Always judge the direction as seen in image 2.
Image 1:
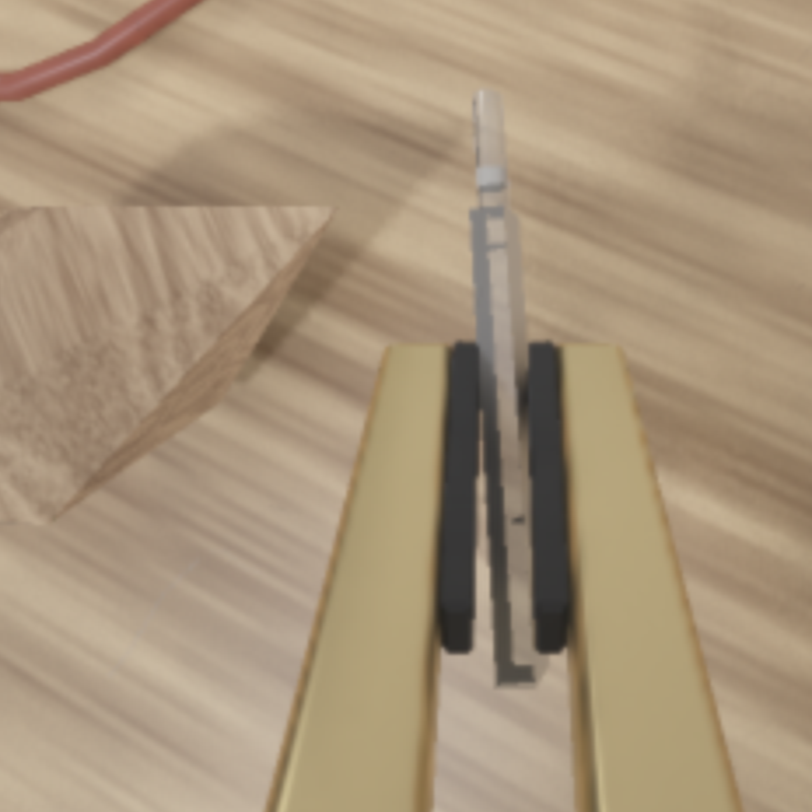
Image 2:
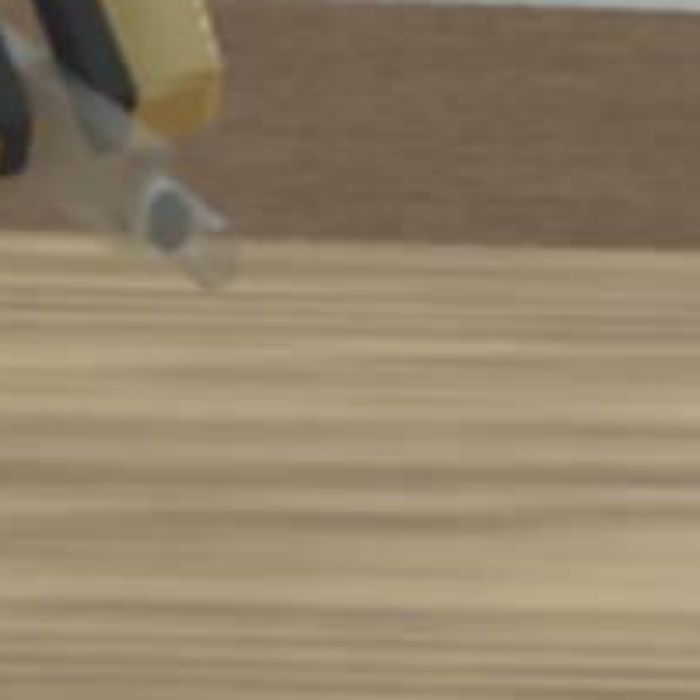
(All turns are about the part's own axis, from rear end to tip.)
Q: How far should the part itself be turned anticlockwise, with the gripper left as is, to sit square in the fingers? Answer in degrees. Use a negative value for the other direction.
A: 13
